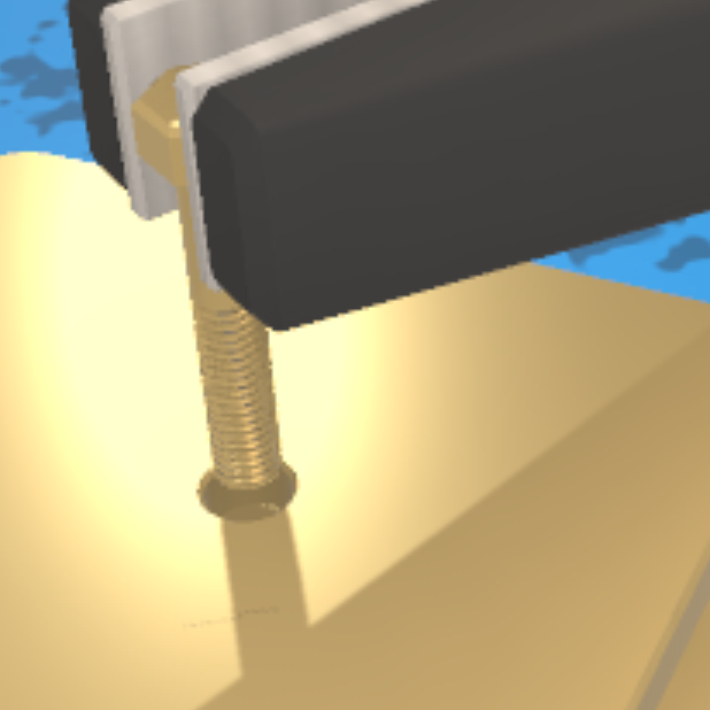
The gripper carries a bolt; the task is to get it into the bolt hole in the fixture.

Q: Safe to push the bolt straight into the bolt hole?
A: Yes. It's lined up and straight, so slide it straight in.

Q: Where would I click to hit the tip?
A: [248, 468]

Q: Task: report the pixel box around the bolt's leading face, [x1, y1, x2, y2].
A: [212, 444, 283, 492]

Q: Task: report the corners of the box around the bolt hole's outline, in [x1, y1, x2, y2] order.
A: [203, 457, 292, 518]

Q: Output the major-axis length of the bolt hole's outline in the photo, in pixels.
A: 90 px

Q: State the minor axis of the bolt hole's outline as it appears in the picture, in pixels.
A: 60 px

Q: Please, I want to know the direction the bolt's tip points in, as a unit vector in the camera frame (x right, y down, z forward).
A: [0.04, 0.78, 0.63]

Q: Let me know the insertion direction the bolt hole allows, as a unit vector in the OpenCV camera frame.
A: [0.05, 0.77, 0.63]

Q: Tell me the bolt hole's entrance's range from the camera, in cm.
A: 13.4 cm

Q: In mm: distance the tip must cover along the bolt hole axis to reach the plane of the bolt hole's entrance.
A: 2 mm

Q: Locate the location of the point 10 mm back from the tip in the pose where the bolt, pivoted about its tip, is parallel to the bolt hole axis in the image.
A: [229, 329]

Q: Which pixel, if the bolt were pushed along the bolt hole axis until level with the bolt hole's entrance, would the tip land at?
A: [250, 490]
